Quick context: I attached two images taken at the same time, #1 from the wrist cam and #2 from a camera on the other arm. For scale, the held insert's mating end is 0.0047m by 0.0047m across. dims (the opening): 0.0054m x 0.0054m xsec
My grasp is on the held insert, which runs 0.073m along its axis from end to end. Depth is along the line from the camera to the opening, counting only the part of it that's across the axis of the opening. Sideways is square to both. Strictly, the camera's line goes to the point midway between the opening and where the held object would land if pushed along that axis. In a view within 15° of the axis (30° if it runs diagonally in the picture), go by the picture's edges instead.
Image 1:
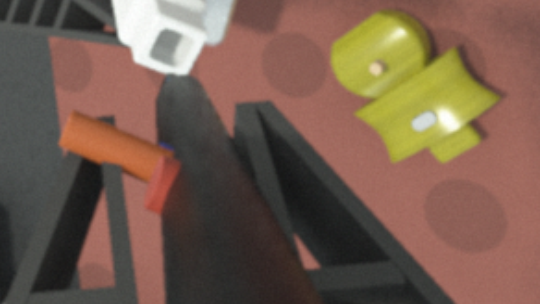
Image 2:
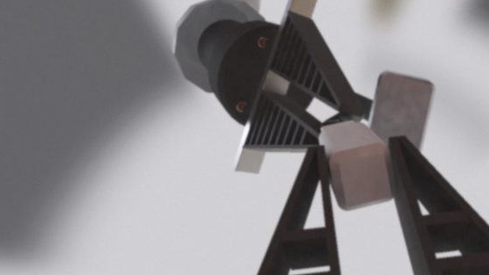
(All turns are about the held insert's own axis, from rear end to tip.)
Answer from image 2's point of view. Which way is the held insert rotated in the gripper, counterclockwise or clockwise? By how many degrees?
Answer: Counterclockwise, 28°
